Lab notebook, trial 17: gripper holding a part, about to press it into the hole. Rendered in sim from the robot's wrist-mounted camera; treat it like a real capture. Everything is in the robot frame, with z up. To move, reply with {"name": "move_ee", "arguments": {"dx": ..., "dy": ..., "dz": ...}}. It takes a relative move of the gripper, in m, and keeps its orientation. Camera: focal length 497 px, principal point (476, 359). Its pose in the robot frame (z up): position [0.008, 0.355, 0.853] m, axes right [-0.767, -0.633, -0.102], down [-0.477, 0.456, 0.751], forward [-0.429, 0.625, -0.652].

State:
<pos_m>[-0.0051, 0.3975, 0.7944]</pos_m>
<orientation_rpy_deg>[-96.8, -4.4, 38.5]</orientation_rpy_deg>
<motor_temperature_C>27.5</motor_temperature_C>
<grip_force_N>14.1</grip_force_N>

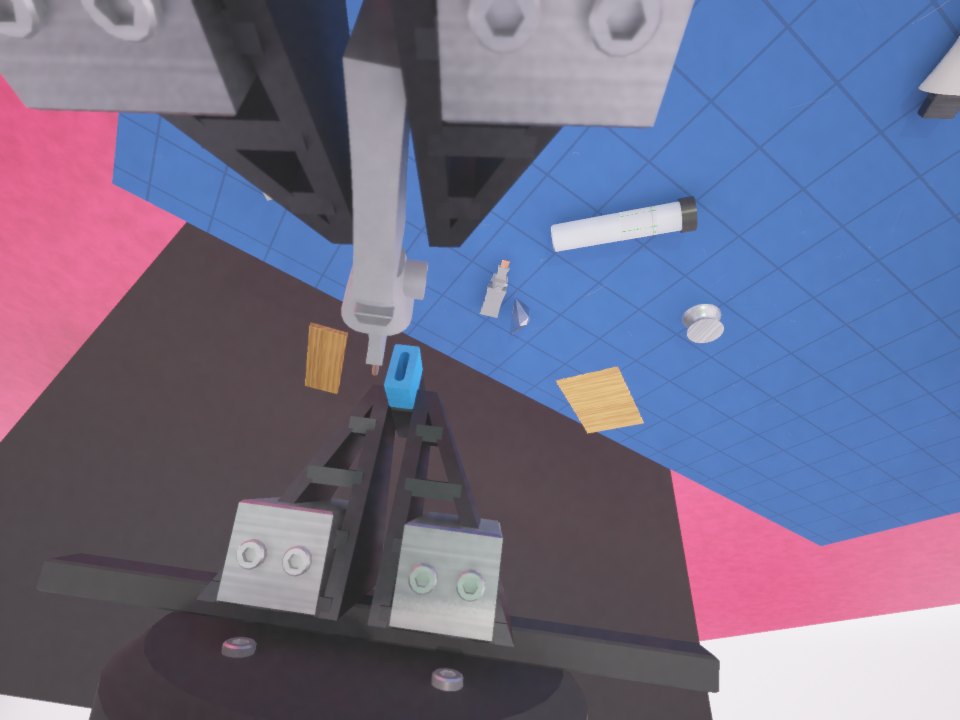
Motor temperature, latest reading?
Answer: 27.5 C
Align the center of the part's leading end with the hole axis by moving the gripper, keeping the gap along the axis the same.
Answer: {"name": "move_ee", "arguments": {"dx": -0.0036, "dy": -0.0029, "dz": -0.0010}}
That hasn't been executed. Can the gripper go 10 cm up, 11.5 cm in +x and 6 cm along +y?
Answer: {"name": "move_ee", "arguments": {"dx": 0.1150, "dy": 0.0600, "dz": 0.1000}}
